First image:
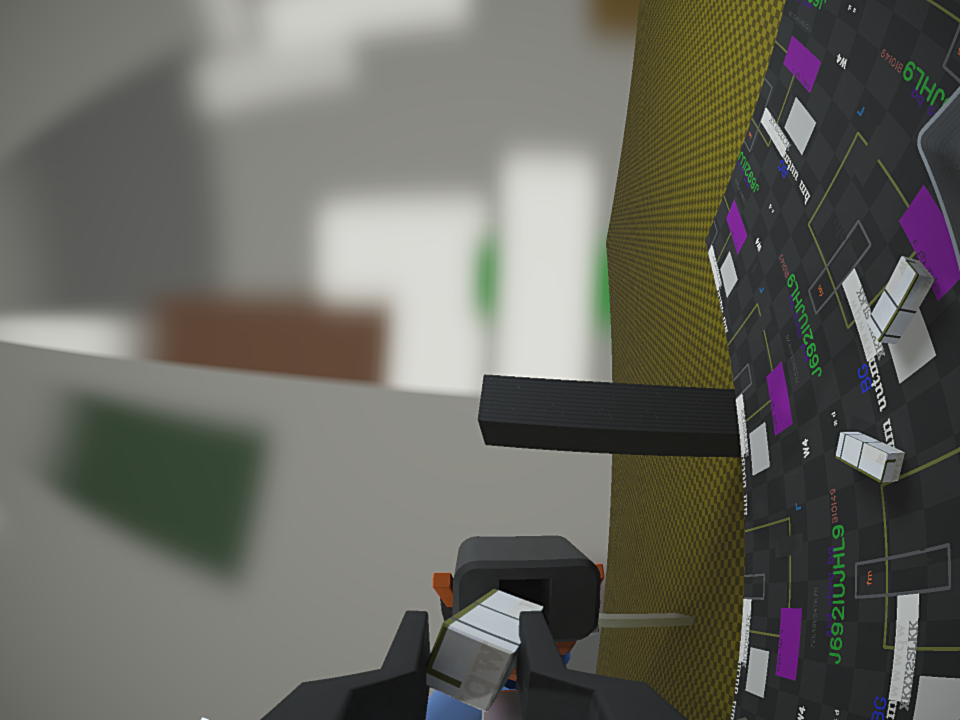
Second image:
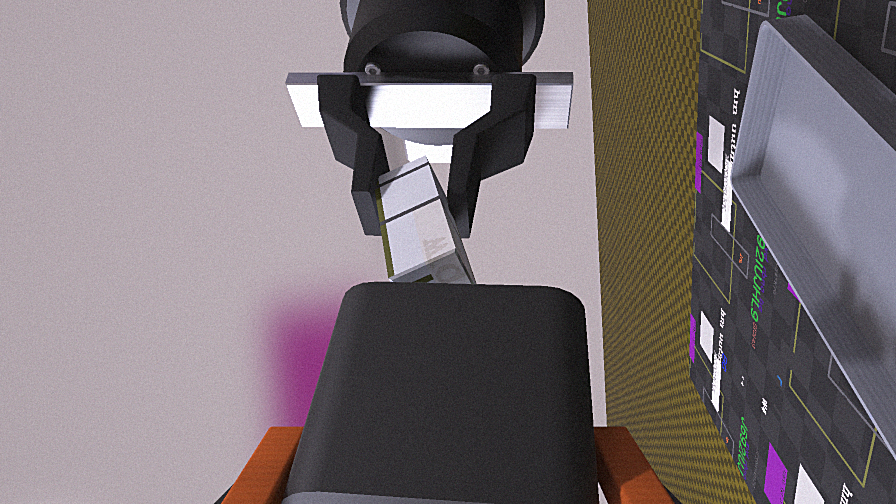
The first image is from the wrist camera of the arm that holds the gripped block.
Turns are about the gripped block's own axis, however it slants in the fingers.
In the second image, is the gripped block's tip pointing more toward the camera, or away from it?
Toward
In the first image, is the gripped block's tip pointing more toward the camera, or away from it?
Away
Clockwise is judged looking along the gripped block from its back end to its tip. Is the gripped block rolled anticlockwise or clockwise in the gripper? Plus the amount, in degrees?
Clockwise, 20 degrees
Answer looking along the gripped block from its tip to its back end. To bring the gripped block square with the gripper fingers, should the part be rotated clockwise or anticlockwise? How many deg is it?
Clockwise, 20 degrees
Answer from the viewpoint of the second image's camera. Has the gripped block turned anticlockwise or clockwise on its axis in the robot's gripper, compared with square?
Anticlockwise
